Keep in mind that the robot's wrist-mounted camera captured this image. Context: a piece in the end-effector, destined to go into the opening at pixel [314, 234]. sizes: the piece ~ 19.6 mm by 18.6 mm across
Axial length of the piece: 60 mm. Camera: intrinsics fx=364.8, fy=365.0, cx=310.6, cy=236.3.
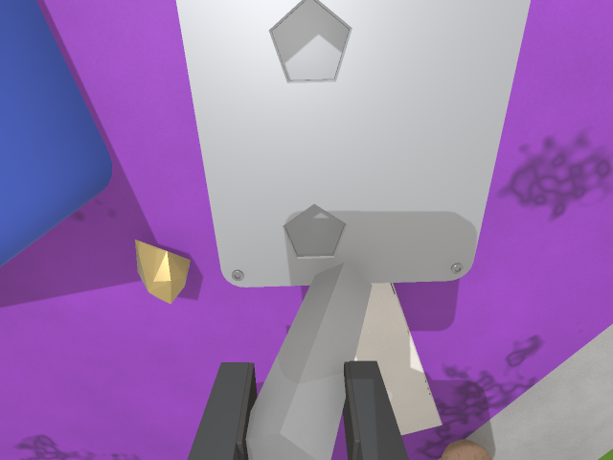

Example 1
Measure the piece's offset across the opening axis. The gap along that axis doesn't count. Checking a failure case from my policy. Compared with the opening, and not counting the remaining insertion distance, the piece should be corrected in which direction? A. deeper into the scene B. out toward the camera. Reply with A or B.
B
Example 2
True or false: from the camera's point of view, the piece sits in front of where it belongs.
False
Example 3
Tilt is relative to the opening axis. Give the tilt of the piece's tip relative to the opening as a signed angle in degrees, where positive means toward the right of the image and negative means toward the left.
+18°
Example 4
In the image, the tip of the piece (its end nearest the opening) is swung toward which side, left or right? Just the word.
right
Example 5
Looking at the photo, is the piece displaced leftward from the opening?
No
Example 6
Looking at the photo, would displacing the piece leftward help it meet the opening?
Yes
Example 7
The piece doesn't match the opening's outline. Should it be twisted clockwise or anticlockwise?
anticlockwise
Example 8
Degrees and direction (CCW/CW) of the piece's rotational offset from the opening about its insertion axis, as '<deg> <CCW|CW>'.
2 CW
